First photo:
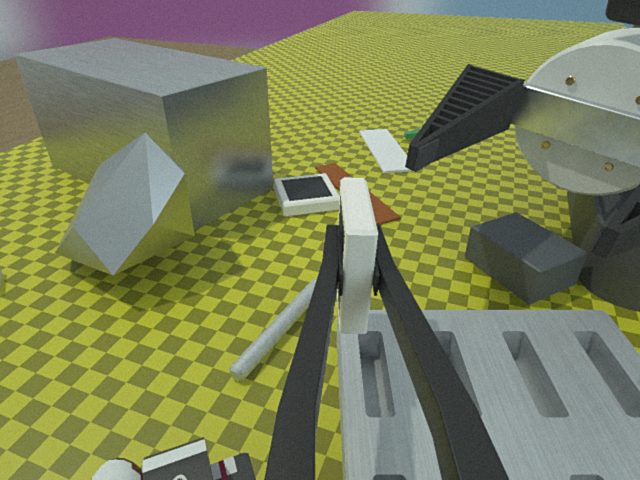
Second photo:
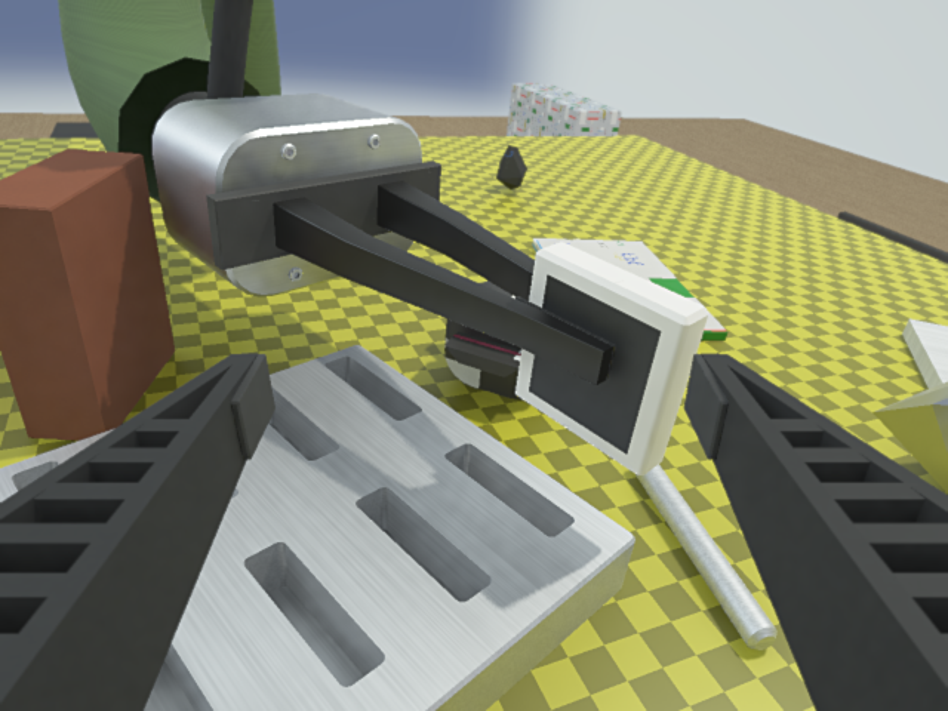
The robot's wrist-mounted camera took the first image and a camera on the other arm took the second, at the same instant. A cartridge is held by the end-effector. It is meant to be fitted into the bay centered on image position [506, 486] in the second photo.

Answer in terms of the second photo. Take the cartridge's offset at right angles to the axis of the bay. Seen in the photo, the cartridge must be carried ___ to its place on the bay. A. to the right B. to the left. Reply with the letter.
B
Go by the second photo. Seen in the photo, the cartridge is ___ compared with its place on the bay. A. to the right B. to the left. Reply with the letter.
A
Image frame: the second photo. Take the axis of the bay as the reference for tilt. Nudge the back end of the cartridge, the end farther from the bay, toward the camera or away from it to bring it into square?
Away from it
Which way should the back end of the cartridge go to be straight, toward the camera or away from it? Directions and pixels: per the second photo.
Away from the camera, by 2°.
